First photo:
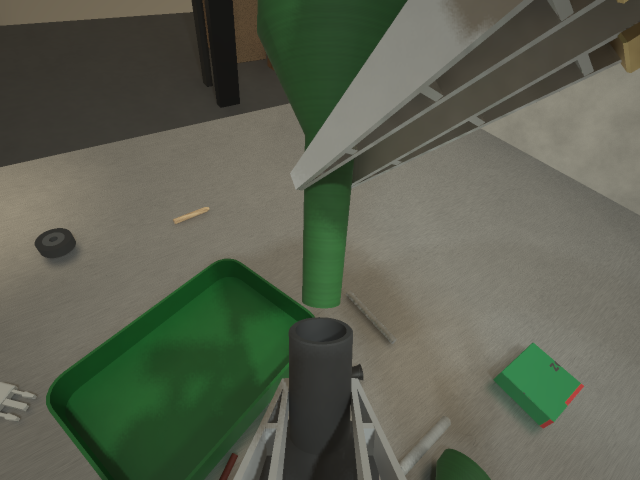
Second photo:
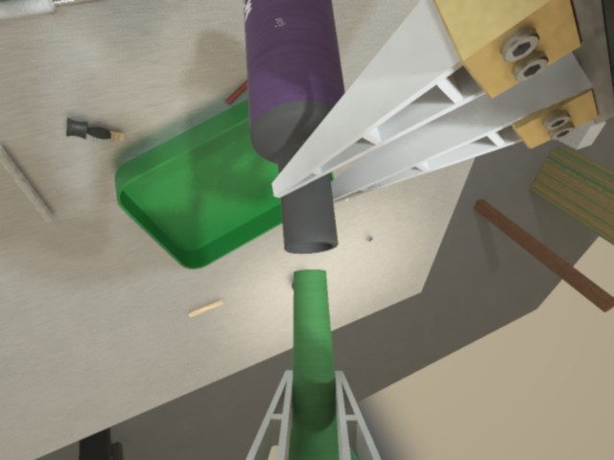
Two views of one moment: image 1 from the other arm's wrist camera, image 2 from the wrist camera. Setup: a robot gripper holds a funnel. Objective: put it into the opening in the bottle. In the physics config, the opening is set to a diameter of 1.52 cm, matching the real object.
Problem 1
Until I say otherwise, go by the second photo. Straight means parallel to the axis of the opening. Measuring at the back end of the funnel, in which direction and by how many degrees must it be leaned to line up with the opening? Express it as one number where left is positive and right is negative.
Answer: -3°
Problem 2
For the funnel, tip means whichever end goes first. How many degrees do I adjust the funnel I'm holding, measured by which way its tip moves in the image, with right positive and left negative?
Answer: -3°
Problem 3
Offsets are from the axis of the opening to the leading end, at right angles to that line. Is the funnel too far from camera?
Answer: Yes
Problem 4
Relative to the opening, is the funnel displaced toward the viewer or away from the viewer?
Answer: Away from the viewer
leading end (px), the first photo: (321, 301)
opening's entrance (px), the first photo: (320, 329)
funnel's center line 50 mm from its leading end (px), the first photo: (331, 127)
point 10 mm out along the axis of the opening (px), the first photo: (321, 297)
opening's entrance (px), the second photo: (311, 248)
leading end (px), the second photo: (309, 271)
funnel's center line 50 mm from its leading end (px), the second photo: (315, 434)
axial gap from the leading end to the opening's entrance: 8.0 mm
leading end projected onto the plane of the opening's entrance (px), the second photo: (307, 249)
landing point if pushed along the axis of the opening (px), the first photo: (320, 327)
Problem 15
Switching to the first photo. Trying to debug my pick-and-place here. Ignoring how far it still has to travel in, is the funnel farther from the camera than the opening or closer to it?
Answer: Farther
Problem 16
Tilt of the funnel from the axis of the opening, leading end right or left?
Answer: left
